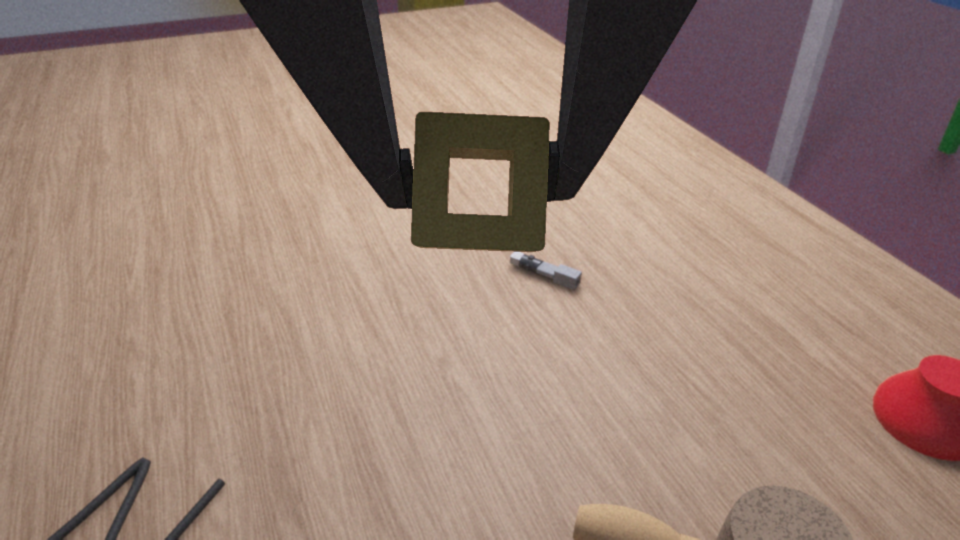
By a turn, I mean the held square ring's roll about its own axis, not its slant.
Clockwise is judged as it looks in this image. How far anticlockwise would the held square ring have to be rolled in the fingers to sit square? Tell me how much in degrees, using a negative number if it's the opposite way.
+5
